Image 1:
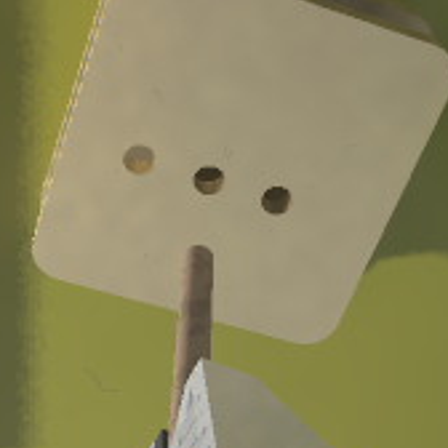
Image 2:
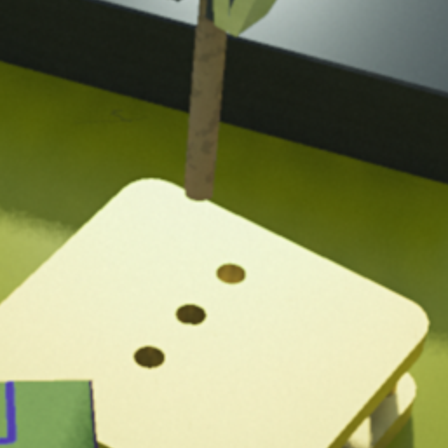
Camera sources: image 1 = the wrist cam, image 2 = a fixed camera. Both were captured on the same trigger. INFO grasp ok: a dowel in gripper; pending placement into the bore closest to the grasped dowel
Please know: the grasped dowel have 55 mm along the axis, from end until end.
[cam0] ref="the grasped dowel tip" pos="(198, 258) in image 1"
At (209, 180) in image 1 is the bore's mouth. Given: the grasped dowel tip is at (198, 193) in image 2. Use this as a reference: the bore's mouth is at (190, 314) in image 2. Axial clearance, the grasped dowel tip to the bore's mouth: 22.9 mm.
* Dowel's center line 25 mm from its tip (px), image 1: (192, 363)
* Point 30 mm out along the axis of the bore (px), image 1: (220, 277)
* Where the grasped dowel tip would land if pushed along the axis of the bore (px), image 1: (192, 186)
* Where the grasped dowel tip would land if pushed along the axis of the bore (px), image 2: (189, 301)
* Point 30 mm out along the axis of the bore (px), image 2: (203, 171)
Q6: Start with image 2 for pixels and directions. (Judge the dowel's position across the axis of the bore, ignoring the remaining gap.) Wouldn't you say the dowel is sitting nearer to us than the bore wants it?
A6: No
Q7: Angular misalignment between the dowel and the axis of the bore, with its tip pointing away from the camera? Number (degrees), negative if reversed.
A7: -4
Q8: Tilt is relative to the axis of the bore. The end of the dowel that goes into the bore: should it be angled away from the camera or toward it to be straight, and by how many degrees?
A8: Away from the camera, 4°
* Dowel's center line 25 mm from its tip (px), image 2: (209, 55)
